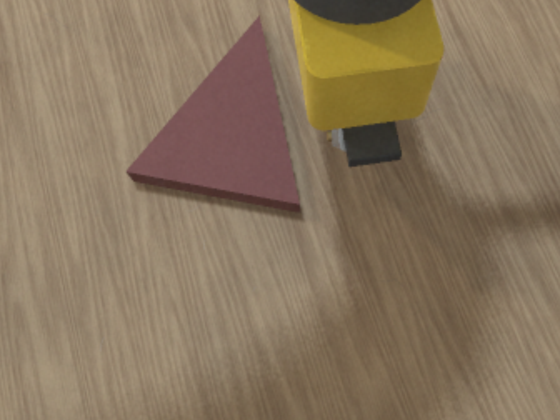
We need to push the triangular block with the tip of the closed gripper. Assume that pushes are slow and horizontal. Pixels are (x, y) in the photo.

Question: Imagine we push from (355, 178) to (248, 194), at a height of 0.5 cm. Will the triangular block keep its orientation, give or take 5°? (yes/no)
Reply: no
